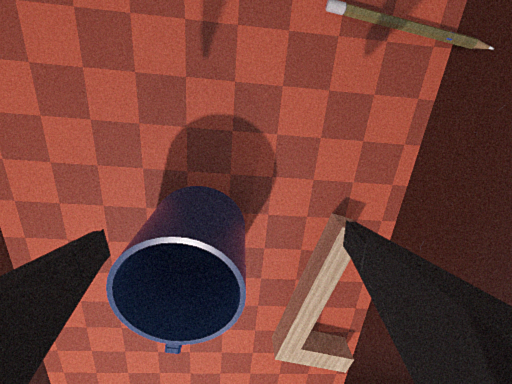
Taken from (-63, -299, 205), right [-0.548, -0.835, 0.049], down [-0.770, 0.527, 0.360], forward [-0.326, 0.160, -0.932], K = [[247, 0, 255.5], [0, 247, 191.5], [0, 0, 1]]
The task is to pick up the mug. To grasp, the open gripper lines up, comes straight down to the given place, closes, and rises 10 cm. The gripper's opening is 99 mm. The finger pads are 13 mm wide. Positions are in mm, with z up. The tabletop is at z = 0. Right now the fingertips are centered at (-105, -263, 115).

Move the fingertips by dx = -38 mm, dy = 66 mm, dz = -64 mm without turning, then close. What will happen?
It's held firmly, and lifts cleanly.

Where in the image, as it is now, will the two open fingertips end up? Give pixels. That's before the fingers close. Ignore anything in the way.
(124, 275) and (256, 269)
